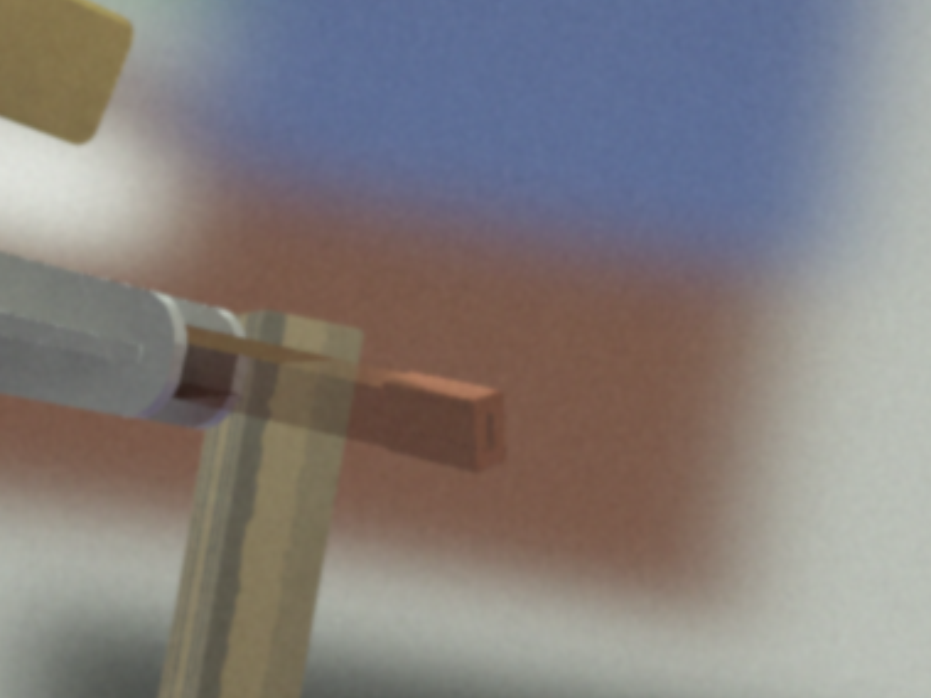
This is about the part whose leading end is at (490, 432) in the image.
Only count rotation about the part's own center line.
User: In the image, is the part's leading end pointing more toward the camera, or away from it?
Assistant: Toward
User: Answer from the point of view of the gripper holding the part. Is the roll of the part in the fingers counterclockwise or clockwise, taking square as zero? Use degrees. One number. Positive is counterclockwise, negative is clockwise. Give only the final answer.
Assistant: -22
